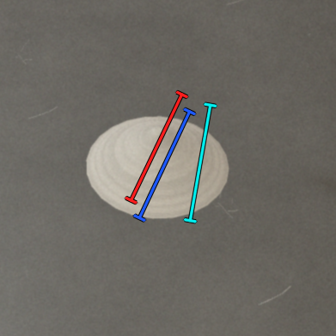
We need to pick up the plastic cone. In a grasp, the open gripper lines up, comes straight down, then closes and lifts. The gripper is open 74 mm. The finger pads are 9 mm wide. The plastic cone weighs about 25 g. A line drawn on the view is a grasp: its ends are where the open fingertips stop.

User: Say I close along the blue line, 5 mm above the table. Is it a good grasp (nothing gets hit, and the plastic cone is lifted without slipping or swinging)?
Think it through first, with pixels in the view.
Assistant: Open fingertips: [139, 217] and [189, 111]
Way in: clear.
The fingers overlap it by 17 mm from their tips.
They meet a corner or a slope.
That's too steep for friction to hold.
Answer: No.
